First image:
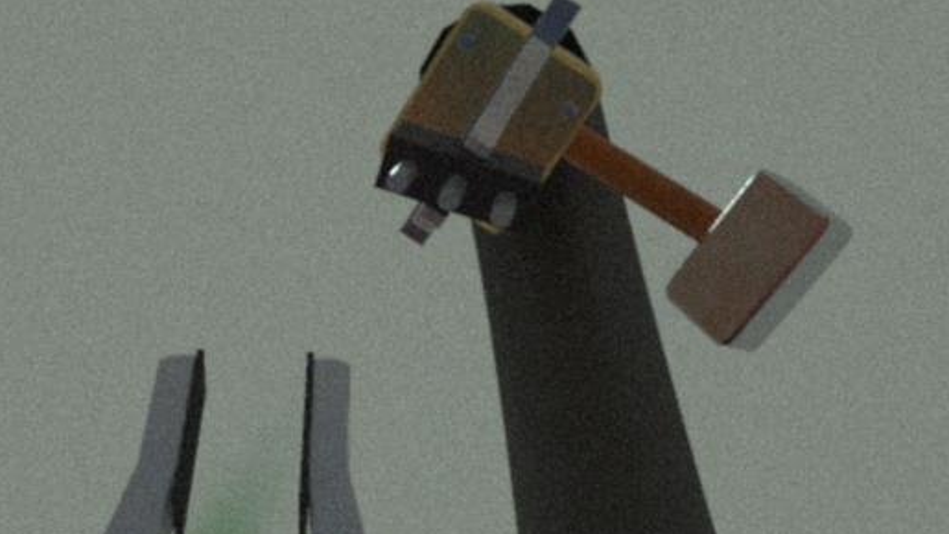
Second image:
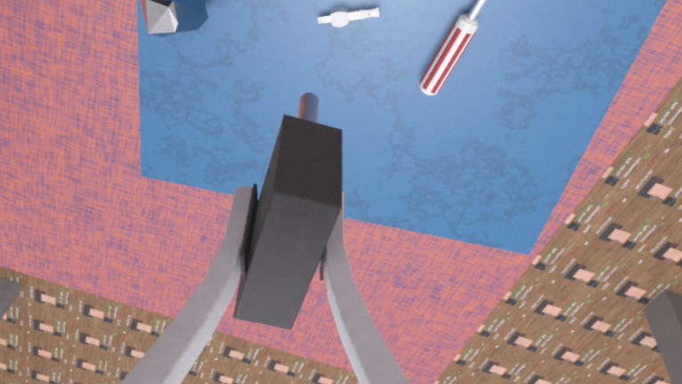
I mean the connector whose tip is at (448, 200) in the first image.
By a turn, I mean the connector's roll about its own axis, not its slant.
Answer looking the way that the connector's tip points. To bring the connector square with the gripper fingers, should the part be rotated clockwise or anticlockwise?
Anticlockwise

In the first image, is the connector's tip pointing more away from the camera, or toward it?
Toward

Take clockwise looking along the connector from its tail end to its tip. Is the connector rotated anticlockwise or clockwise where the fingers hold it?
Clockwise
